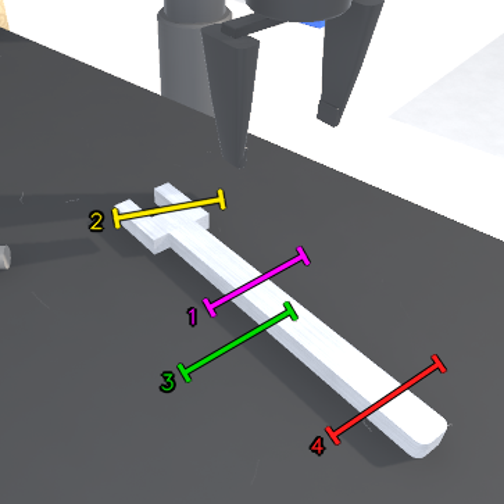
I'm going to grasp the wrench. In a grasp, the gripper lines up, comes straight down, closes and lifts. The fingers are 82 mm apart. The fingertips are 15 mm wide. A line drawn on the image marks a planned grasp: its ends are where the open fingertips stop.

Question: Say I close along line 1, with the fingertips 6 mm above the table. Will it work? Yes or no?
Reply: Yes
